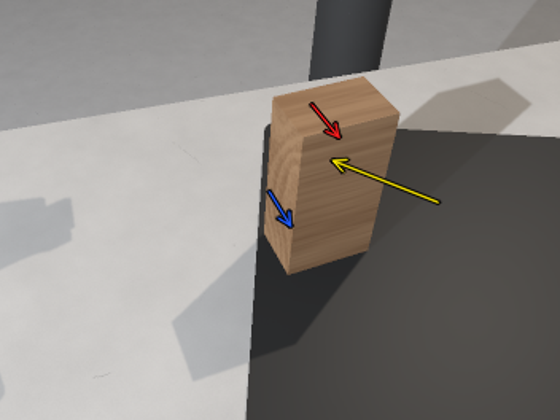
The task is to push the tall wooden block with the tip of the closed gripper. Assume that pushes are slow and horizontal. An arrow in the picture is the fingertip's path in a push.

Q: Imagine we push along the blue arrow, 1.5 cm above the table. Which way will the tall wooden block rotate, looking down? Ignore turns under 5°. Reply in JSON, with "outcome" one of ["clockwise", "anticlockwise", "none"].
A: {"outcome": "anticlockwise"}
